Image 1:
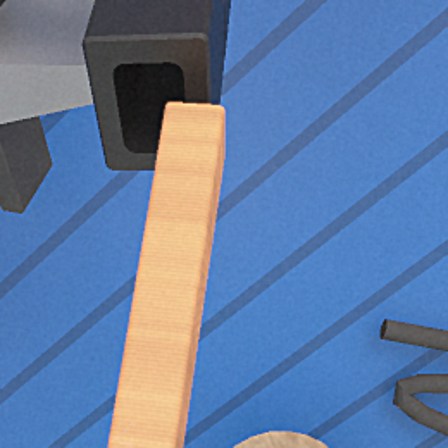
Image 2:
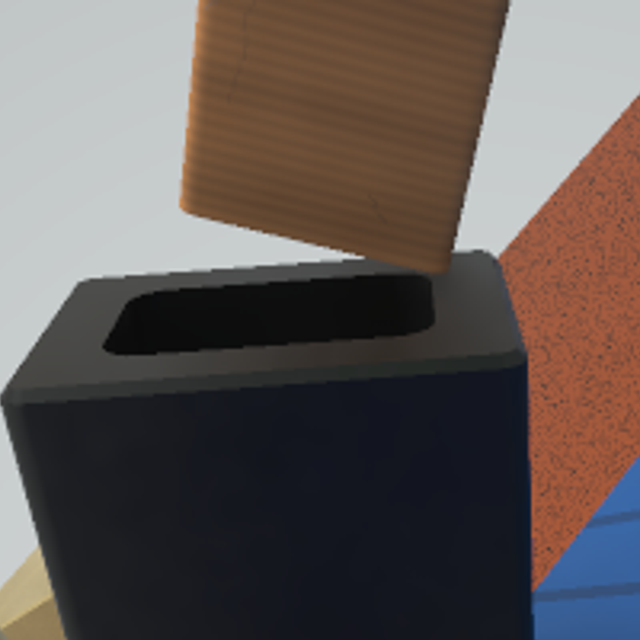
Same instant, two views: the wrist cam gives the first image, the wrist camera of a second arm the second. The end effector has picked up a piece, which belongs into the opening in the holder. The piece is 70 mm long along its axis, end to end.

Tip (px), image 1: [196, 134]
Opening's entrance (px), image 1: [152, 110]
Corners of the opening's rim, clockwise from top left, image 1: [110, 63], [182, 61], [189, 152], [125, 153]
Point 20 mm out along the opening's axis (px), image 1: [130, 224]
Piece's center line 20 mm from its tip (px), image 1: [173, 280]
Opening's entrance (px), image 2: [274, 311]
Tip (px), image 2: [321, 218]
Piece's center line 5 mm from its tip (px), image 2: [342, 90]
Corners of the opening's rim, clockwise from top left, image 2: [132, 292], [429, 270], [437, 333], [95, 358]
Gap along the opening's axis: 2 mm
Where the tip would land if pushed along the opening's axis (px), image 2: [327, 269]
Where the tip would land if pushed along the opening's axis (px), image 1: [197, 123]

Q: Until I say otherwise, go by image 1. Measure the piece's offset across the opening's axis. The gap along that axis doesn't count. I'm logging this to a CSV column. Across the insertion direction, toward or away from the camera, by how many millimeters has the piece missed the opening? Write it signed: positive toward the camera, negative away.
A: -1

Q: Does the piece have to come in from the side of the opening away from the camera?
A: Yes

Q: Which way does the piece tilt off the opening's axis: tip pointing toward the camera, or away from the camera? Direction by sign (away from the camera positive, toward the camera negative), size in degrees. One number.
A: -16.9

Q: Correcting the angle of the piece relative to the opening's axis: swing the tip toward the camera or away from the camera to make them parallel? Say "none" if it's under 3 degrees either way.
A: Away

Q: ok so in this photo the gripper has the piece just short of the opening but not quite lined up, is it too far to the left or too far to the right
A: too far to the right

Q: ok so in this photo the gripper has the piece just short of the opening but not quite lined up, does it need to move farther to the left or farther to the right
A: farther to the left

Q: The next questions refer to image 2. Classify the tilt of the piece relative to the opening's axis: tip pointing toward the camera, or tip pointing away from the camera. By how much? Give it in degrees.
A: 5.4 degrees away

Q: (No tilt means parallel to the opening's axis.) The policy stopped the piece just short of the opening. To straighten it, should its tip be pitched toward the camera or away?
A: Its tip should be pitched toward the camera.
